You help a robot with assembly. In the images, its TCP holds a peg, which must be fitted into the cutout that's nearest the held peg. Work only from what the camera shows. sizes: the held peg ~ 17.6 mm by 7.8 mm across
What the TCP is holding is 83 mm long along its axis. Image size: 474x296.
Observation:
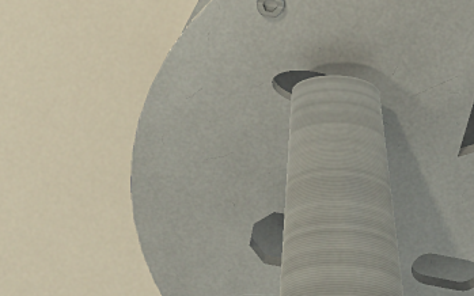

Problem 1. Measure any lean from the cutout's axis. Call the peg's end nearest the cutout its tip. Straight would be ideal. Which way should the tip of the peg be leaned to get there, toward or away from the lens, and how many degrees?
Away from the lens, 6°
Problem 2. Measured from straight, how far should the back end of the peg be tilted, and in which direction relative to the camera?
6°, toward the camera
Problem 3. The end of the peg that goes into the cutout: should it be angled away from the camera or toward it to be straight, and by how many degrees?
Away from the camera, 6°
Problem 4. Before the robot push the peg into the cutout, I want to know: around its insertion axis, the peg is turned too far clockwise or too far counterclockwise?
Too far counterclockwise
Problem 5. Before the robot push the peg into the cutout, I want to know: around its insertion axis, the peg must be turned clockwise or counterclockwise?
Clockwise
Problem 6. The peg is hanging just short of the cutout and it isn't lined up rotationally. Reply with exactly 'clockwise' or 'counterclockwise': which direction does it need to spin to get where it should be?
clockwise
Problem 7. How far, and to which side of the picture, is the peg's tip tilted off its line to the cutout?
3° to the left
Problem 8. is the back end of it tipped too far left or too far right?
right
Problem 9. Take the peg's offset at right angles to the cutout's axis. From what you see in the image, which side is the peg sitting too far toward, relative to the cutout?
The right
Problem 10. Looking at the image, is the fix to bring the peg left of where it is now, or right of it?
The fix is to bring it left.
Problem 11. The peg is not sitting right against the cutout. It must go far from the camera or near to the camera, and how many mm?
Far from the camera, by 4 mm.
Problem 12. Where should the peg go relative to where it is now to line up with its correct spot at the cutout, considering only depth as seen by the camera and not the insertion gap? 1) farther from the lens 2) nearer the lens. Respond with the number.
1
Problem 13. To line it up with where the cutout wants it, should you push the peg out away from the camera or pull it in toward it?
Push out
